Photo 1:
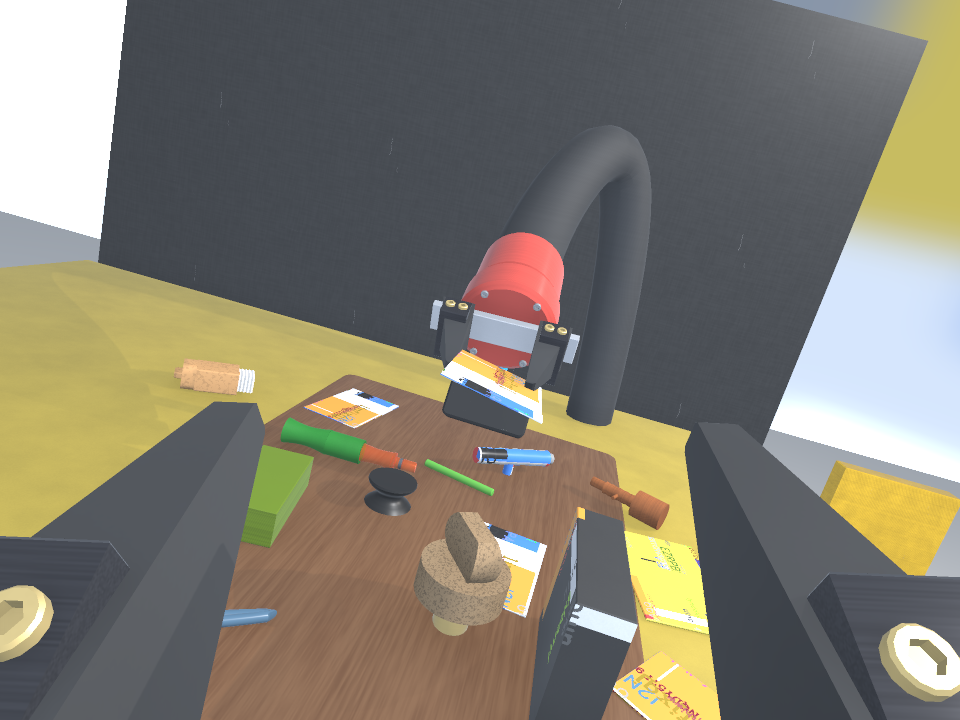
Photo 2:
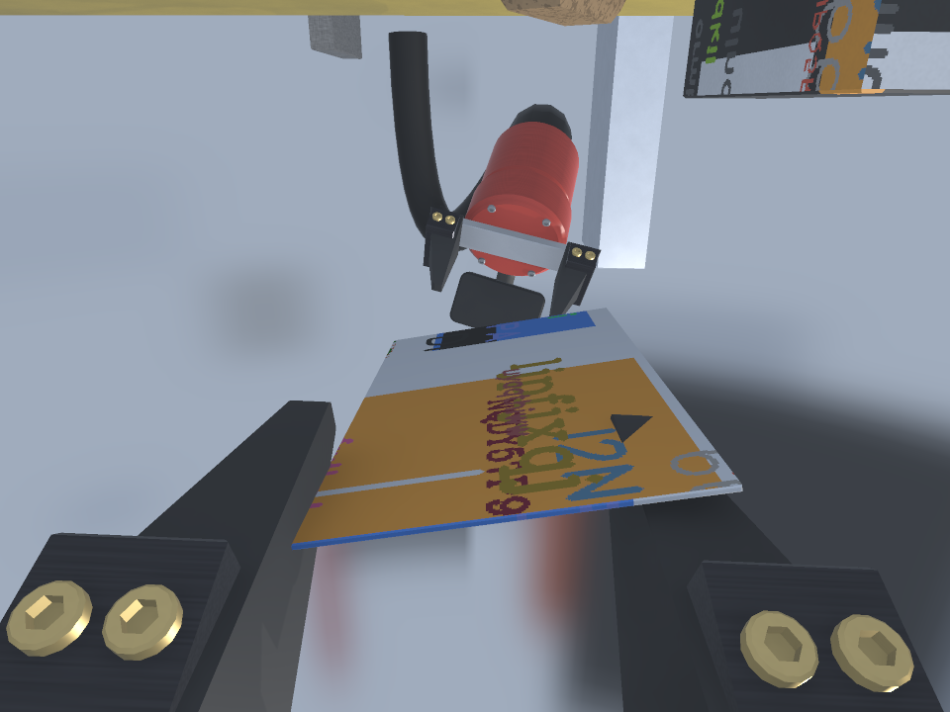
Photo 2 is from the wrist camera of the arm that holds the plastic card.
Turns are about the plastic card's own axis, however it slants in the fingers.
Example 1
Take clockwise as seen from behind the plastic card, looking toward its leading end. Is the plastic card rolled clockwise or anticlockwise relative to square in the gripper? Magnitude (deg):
anticlockwise, 12°
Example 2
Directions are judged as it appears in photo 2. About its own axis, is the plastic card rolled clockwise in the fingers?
no
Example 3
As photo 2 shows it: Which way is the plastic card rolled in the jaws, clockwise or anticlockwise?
anticlockwise
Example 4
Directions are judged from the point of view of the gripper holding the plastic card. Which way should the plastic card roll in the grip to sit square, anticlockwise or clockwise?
clockwise
